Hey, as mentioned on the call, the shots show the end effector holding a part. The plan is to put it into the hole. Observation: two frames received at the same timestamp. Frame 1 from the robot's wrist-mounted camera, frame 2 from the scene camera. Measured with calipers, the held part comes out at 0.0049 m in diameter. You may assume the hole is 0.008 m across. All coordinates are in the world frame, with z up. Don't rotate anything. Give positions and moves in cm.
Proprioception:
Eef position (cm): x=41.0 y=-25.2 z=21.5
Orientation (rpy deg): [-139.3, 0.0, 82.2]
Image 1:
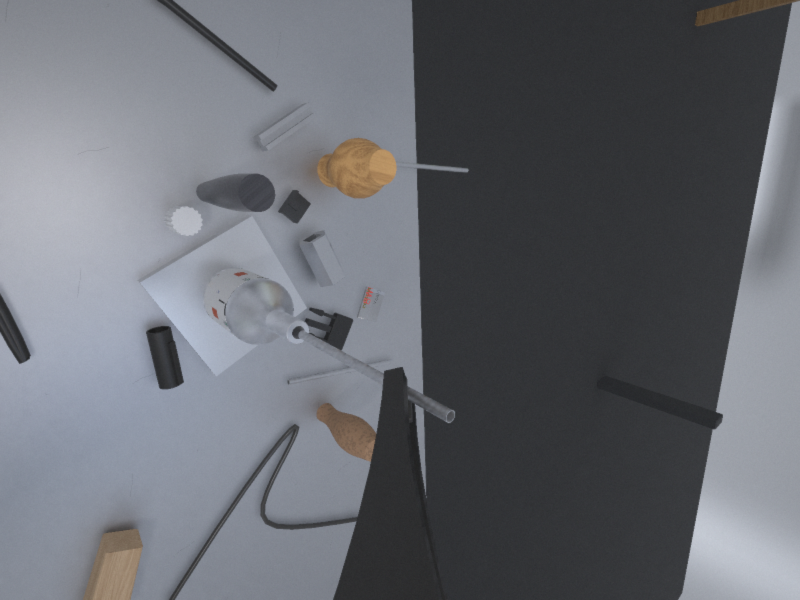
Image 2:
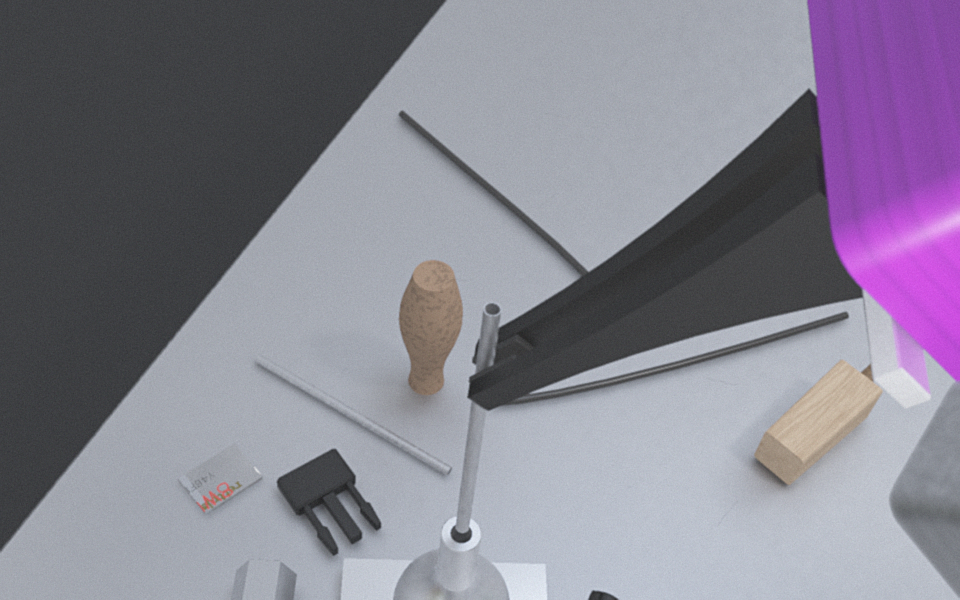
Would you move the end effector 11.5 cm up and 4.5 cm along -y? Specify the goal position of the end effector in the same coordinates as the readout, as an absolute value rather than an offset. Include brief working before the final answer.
Now at x=41.0 y=-25.2 z=21.5
Move by x=0.0 y=-4.5 z=11.5
x: 41.0 + 0.0 = 41.0
y: -25.2 - 4.5 = -29.7
z: 21.5 + 11.5 = 33.0
Final answer: x=41.0 y=-29.7 z=33.0

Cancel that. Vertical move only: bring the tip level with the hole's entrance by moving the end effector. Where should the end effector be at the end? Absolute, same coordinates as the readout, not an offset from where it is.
x=41.0 y=-25.2 z=21.0
